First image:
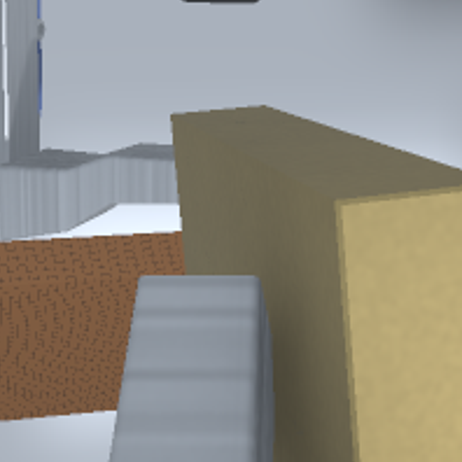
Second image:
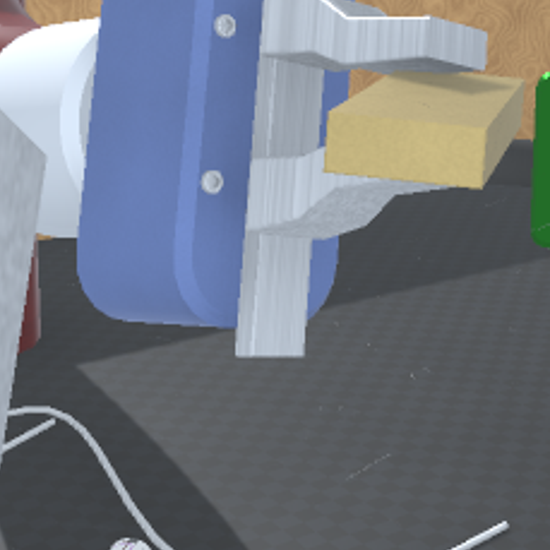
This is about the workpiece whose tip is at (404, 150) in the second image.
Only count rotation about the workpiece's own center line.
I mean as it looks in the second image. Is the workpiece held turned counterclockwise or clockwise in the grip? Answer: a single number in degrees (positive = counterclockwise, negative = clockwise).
-4
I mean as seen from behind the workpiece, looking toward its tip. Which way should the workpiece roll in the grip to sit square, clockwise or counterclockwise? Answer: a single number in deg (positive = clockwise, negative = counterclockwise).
+4
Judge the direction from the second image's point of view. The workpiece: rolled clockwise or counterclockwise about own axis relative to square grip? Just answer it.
Clockwise
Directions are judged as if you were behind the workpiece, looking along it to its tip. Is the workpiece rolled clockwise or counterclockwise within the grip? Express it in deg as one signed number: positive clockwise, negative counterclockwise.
-4
